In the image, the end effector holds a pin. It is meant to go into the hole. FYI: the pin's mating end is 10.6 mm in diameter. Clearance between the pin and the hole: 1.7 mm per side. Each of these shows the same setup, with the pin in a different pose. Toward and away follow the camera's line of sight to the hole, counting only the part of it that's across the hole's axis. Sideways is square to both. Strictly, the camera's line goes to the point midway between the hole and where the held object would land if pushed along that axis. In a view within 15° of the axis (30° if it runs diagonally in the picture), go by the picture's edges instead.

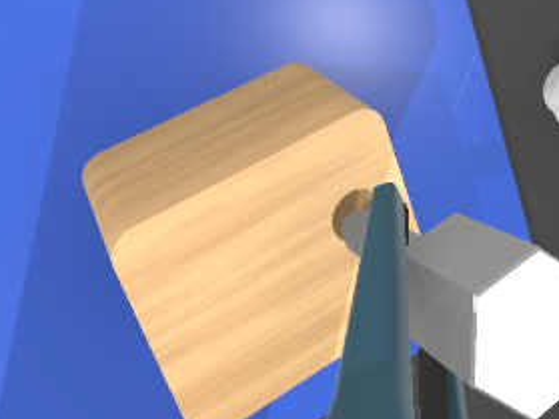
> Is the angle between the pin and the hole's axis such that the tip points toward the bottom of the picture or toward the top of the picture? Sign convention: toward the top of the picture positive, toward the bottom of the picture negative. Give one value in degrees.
-6
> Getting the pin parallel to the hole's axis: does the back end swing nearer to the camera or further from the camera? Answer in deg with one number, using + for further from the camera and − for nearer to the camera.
13
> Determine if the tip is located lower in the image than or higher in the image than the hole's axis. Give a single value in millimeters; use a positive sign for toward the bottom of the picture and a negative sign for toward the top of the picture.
2.3
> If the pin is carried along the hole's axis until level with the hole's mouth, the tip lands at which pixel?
(351, 223)

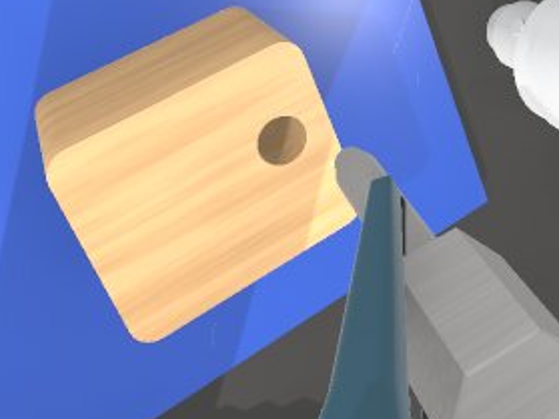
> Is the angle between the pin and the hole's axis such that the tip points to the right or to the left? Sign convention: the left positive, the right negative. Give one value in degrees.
-4
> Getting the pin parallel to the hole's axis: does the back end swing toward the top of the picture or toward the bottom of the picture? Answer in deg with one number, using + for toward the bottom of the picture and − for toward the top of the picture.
-6
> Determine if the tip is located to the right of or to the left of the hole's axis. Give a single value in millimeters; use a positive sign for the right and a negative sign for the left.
7.1
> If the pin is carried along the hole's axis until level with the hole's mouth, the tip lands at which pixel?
(306, 121)

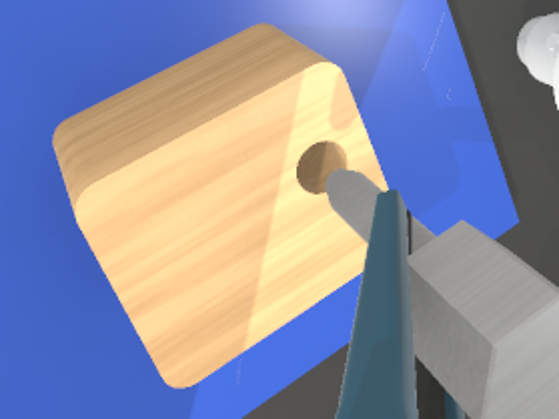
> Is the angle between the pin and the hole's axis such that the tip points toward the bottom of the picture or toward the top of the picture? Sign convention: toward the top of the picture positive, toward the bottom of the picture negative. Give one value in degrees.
0
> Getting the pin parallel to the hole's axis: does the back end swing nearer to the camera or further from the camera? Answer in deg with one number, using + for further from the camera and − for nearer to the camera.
0
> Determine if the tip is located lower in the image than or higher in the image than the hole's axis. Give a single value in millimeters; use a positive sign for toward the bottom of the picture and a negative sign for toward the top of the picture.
0.0
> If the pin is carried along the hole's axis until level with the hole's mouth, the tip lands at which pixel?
(322, 167)

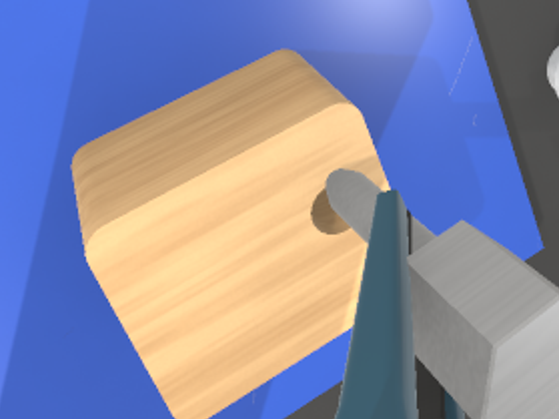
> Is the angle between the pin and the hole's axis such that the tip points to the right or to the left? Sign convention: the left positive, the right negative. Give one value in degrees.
4
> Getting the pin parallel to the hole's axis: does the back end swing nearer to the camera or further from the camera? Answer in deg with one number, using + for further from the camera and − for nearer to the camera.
0
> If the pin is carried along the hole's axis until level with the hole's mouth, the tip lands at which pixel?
(334, 177)
